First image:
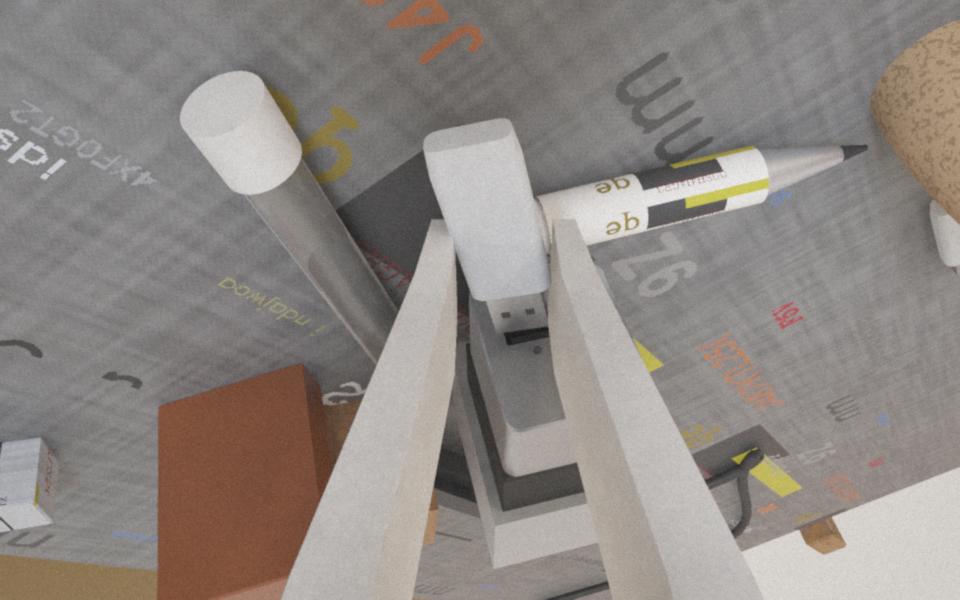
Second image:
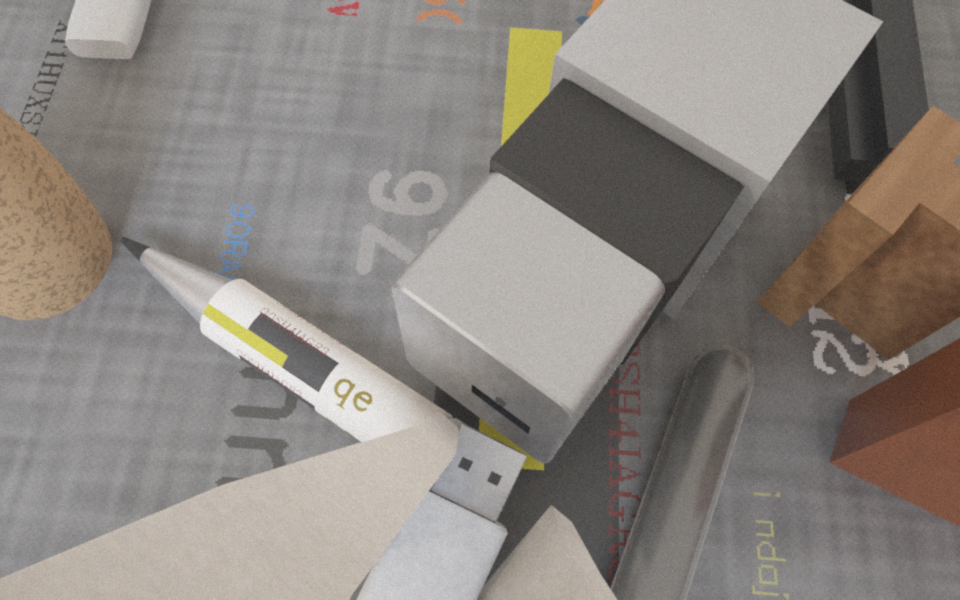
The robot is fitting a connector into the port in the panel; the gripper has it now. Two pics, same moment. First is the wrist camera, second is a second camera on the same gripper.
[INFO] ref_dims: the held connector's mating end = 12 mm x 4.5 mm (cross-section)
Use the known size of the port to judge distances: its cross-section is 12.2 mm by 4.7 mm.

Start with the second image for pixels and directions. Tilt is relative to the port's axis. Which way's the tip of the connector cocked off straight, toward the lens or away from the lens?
Toward
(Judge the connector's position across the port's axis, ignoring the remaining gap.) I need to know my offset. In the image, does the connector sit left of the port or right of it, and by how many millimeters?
Right of it, 2.1 mm
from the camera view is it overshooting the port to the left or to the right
to the right
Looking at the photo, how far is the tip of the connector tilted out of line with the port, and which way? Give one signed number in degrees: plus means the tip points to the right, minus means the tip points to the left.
-12°
